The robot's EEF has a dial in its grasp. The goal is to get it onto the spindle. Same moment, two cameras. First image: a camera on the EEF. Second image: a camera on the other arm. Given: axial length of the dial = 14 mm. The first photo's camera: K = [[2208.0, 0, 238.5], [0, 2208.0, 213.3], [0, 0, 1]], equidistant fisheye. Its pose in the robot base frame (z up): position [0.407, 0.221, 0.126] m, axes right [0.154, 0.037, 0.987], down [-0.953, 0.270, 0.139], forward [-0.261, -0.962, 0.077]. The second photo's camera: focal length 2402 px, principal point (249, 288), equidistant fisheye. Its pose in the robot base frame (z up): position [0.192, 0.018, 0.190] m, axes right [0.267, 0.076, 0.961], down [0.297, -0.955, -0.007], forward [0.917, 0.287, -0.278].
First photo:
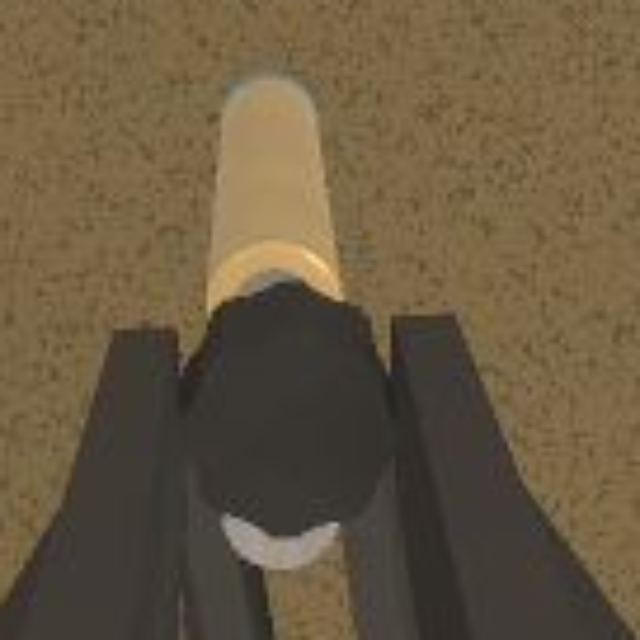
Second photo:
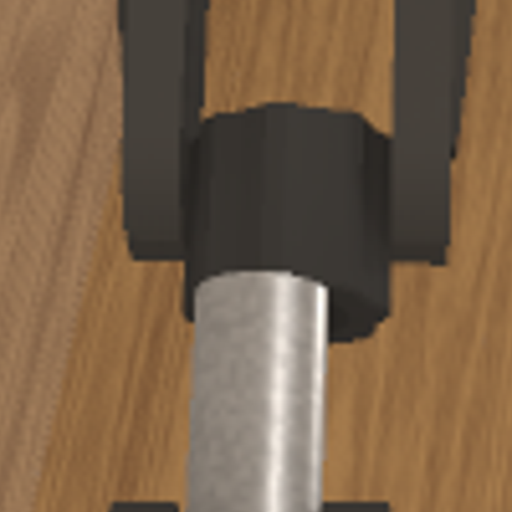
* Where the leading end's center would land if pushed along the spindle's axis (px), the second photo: (285, 351)

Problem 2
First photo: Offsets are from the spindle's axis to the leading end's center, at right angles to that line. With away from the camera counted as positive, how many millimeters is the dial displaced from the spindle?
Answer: -12.0 mm
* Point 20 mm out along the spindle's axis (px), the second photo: (272, 28)
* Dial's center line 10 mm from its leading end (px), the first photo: (288, 419)
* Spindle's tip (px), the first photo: (281, 515)
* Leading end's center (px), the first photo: (287, 377)
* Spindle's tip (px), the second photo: (262, 294)
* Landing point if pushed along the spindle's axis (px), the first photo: (286, 367)
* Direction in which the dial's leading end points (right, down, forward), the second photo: [-0.04, 0.94, -0.34]
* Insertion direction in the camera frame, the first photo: [0.01, -0.22, 0.98]
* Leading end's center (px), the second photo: (286, 317)
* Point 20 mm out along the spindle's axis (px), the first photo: (284, 617)
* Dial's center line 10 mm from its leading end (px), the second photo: (290, 189)

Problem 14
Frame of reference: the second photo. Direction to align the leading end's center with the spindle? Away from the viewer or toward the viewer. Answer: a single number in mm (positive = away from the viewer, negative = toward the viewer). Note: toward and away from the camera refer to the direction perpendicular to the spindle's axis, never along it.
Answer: -11.9
